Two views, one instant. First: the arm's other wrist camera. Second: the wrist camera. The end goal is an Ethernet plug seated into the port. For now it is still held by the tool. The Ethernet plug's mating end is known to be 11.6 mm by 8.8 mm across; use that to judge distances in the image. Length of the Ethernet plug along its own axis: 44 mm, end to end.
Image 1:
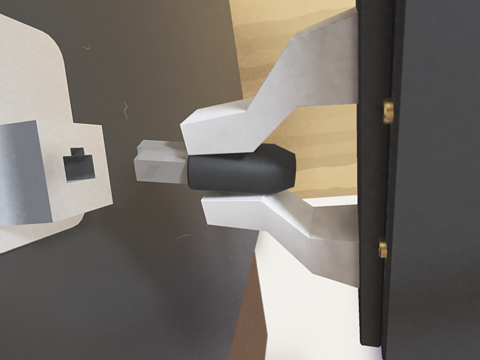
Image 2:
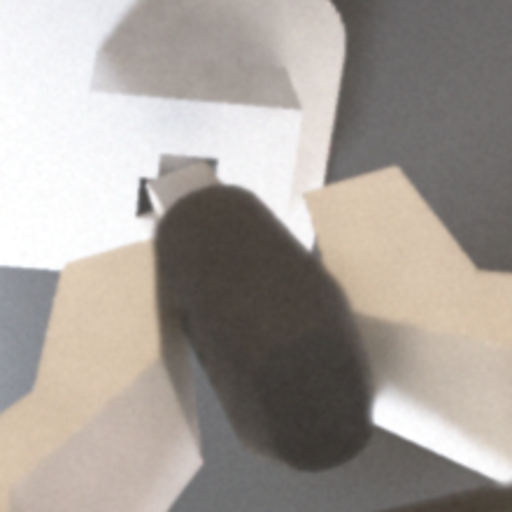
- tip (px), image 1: (142, 160)
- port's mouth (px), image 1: (80, 168)
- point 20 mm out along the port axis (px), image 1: (144, 161)
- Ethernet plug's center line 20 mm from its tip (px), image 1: (210, 165)
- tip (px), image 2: (191, 219)
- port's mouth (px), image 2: (184, 201)
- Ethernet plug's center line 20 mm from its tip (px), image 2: (235, 285)
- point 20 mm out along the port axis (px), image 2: (188, 275)
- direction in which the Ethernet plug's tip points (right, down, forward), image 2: [-0.12, -0.28, 0.95]
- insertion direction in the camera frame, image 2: [0.04, -0.38, 0.92]
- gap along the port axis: 17 mm
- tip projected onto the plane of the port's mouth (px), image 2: (186, 164)
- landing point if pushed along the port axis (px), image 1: (91, 166)

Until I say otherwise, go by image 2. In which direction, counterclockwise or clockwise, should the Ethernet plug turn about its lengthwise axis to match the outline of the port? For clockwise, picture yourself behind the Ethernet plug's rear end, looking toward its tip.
clockwise

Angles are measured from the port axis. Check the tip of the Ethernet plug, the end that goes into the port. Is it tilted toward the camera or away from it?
Away from it

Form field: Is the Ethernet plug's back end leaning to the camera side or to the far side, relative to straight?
The back end leans 5° to the camera side.

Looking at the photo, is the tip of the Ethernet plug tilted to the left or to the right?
To the left.

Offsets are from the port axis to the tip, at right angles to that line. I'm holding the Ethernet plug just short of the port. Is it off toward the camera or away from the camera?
It's off toward the camera.

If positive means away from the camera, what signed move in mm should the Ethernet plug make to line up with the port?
+5 mm
